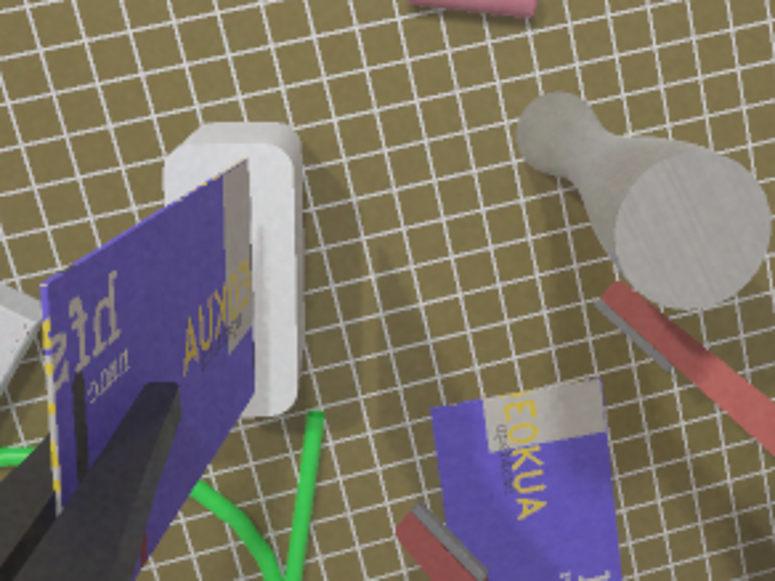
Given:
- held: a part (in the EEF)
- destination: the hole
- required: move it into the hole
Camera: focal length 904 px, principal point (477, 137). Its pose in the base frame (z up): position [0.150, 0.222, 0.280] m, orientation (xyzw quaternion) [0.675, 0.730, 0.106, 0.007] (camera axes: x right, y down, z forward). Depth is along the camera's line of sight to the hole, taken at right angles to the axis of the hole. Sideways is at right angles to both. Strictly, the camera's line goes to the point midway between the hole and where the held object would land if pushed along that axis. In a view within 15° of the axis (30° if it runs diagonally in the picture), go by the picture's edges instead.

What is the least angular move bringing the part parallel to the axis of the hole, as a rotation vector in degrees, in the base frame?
[-10, -1, 0]
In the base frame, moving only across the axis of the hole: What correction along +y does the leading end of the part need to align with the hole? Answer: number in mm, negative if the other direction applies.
-3
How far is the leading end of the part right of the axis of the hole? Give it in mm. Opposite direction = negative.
0
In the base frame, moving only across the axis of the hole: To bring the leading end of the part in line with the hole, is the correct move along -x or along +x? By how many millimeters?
9 mm +x
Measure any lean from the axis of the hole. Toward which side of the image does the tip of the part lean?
Right
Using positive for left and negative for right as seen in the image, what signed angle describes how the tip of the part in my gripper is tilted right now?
-9°
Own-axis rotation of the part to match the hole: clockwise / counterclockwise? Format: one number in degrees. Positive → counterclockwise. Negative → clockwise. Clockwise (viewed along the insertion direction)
0
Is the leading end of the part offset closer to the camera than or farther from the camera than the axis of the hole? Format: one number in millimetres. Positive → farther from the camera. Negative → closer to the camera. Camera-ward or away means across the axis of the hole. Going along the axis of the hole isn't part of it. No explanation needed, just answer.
-10
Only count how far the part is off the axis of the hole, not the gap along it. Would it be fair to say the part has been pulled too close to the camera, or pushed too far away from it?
pulled
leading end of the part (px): (249, 277)
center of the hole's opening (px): (248, 279)
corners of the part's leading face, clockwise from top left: (244, 163), (248, 164), (254, 387), (250, 387)
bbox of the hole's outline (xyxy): [241, 173, 255, 381]
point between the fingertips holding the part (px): (141, 394)
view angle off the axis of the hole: 19°
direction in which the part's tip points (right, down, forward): [0.04, -0.16, 0.99]
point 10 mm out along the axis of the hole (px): (243, 292)
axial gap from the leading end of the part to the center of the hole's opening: 27 mm
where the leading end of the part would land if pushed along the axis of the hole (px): (262, 243)
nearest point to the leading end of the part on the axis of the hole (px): (234, 317)
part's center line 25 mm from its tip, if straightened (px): (235, 318)
